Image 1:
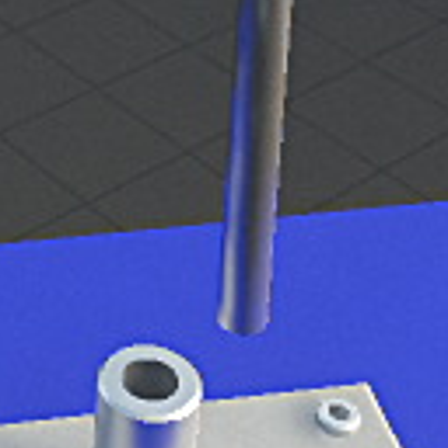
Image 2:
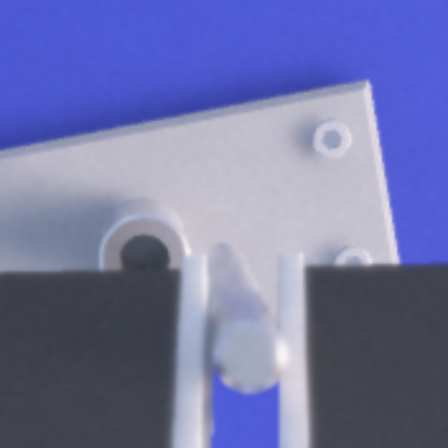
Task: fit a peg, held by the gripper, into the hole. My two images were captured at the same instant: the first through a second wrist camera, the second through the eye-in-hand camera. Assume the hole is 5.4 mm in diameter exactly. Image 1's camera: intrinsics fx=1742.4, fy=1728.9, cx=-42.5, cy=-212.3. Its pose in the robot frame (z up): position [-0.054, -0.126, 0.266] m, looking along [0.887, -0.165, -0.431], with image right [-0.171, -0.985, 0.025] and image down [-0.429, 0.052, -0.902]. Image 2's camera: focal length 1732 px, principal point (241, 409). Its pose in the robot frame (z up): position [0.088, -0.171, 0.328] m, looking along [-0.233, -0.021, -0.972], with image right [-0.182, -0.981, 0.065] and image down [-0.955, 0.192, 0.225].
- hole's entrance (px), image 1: (149, 379)
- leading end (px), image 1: (241, 323)
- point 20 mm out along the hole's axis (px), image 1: (166, 208)
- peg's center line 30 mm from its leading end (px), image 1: (261, 37)
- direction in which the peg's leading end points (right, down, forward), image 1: [0.00, 0.93, 0.37]
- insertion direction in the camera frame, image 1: [-0.02, 0.90, 0.43]
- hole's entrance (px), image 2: (144, 260)
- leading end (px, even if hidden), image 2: (223, 265)
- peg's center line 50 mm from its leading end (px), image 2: (239, 321)
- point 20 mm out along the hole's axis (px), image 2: (146, 290)
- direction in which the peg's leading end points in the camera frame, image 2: [-0.04, -0.16, 0.99]
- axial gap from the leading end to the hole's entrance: 6.7 mm
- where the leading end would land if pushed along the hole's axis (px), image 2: (219, 255)
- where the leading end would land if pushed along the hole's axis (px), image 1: (234, 378)
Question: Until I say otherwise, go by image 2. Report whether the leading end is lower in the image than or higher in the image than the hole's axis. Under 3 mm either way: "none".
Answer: none
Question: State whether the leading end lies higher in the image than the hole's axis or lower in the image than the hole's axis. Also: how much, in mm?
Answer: higher, 0.4 mm
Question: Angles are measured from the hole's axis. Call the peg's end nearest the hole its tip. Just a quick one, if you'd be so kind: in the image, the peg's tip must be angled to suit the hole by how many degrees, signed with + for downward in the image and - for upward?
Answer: -4°
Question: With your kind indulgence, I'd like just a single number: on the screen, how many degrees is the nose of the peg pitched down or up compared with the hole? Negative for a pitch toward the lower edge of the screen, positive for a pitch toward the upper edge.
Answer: -4°
